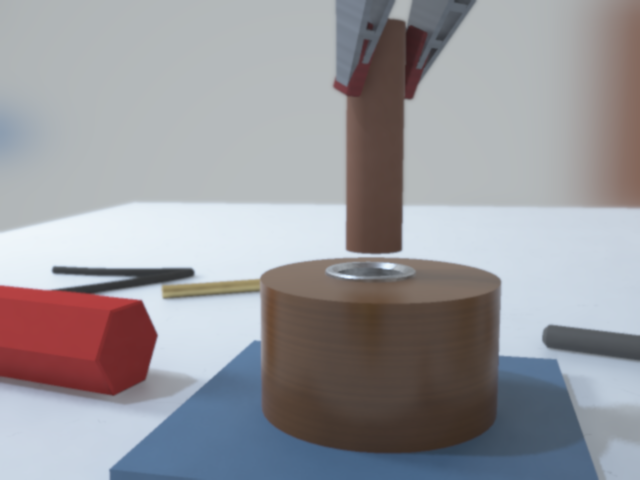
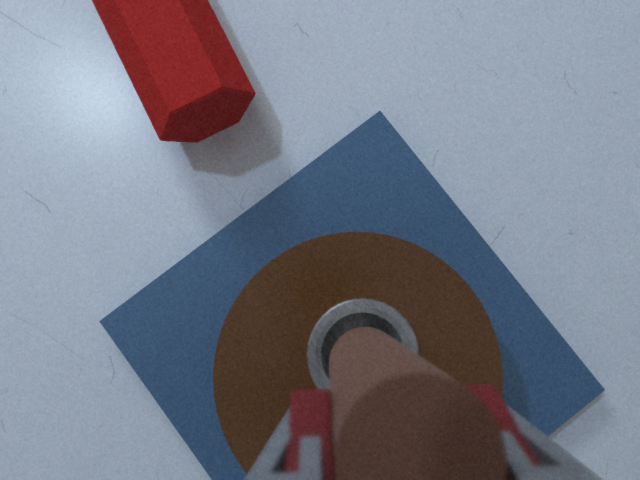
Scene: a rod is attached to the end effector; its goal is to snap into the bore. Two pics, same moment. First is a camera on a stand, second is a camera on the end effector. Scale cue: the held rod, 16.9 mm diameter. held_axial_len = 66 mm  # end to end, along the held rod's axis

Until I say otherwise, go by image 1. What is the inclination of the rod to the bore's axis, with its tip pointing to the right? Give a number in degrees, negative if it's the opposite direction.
0

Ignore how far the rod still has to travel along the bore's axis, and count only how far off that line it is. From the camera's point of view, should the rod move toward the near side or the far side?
Toward the far side.

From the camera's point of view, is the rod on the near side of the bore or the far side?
The near side.
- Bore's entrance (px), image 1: (370, 269)
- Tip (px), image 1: (373, 249)
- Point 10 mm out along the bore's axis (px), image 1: (370, 236)
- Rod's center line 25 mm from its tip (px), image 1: (374, 165)
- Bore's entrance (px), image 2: (363, 355)
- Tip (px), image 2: (365, 364)
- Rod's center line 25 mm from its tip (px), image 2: (377, 384)
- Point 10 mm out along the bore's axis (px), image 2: (366, 360)
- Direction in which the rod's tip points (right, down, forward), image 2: [0.01, 0.10, 0.99]
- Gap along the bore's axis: 6 mm
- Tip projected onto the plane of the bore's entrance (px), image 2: (363, 360)
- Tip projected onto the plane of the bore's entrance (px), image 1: (373, 269)
